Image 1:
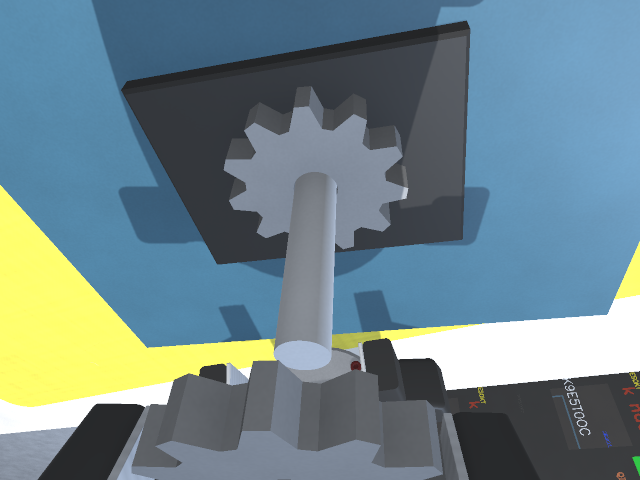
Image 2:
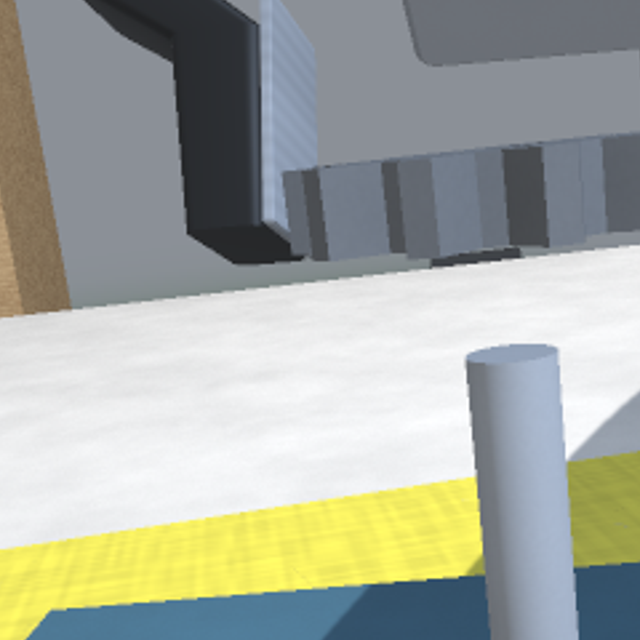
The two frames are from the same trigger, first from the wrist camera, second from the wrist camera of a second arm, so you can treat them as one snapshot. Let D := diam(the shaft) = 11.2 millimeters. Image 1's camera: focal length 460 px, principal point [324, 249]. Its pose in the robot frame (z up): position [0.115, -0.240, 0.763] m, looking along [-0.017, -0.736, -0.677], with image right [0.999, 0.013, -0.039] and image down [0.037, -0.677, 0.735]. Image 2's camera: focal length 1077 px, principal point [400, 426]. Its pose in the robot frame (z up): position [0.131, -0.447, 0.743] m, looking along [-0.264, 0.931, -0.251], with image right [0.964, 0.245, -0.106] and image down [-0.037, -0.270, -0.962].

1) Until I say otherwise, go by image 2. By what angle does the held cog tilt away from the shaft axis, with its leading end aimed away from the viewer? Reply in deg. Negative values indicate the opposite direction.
0
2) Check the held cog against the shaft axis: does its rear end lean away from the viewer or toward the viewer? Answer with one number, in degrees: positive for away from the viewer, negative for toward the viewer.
0
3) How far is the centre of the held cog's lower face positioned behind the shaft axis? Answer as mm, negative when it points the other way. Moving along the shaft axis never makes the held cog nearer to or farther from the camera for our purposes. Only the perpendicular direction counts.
0.0
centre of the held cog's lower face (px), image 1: [296, 431]
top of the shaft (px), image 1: [302, 356]
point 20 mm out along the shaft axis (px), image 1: [293, 464]
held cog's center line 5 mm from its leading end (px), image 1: [293, 462]
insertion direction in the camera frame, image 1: [0.04, -0.74, 0.68]
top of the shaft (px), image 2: [511, 353]
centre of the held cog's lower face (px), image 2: [500, 230]
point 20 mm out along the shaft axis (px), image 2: [497, 184]
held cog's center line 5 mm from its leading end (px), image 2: [497, 187]
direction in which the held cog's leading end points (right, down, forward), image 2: [0.11, 0.96, 0.25]
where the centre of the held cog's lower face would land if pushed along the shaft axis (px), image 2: [510, 353]
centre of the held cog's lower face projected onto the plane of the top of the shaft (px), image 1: [302, 355]
